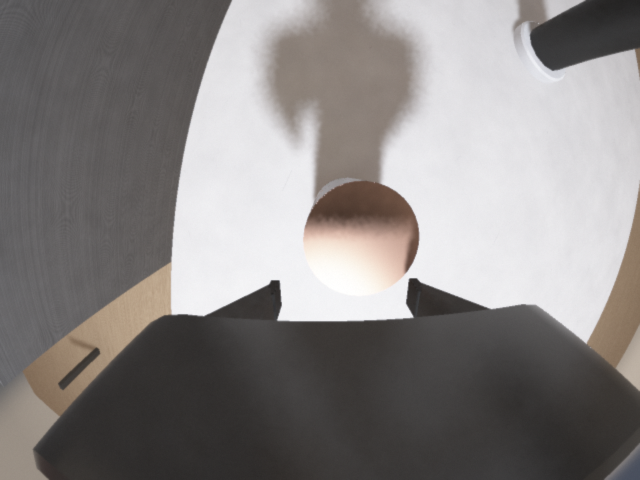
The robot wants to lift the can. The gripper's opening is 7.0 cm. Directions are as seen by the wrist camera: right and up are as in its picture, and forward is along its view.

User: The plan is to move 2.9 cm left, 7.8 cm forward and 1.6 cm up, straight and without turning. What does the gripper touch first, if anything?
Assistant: The can

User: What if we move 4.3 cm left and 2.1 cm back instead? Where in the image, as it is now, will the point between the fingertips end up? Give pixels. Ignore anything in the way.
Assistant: [256, 301]

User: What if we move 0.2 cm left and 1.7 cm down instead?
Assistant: [340, 322]

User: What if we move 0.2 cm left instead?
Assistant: [341, 293]

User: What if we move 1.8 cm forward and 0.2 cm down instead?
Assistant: [342, 290]
